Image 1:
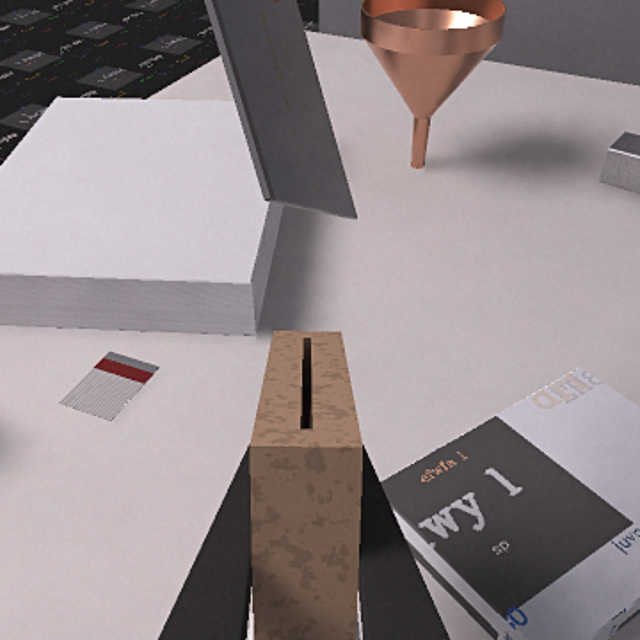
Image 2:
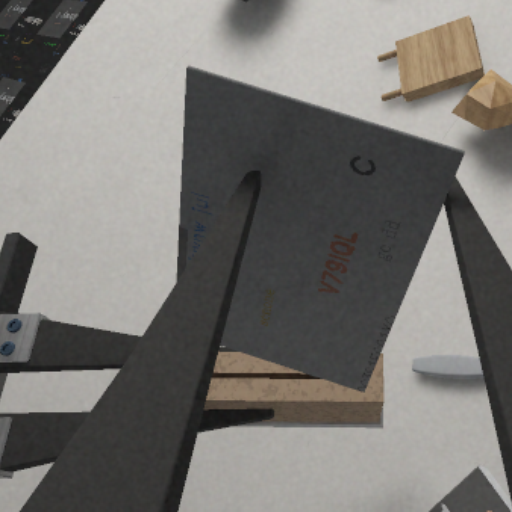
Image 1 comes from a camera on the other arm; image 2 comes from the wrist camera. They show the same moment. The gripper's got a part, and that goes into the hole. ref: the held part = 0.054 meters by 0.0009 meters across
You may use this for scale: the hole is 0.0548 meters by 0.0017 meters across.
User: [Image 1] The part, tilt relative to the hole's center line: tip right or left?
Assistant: Right
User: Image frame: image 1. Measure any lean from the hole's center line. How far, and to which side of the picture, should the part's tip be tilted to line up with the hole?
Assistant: 17° to the left
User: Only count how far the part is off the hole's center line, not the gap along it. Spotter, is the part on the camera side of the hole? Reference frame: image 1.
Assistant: No
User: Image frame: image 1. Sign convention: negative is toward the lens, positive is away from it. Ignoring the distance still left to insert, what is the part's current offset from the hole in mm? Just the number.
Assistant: 1.5
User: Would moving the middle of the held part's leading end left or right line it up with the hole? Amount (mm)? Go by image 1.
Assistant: Left, 2.0 mm
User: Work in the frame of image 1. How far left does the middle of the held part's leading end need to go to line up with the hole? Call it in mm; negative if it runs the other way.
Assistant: 2.0
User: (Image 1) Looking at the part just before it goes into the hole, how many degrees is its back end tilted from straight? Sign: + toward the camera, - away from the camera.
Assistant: -11°
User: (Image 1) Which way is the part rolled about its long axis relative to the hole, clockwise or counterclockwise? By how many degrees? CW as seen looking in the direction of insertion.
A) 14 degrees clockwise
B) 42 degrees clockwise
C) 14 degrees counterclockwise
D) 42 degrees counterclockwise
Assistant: A
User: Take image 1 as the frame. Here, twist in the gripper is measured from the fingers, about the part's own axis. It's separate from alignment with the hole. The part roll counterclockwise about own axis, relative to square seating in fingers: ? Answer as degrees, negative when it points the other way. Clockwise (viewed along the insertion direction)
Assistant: -13
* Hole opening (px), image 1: (307, 374)
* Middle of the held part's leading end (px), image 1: (321, 212)
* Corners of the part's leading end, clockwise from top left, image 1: (268, 202), (274, 200), (356, 218), (352, 220)
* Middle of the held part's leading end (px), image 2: (269, 360)
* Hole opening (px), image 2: (273, 375)
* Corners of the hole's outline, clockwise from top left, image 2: (186, 372), (360, 373), (360, 379), (186, 377)
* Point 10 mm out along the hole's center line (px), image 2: (270, 367)
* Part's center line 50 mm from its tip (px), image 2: (296, 237)
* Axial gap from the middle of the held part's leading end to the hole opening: 26.6 mm
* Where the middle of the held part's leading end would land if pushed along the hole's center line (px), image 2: (278, 382)
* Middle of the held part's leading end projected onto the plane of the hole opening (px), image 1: (318, 372)
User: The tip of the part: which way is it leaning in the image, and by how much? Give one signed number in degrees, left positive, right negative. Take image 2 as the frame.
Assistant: 11°
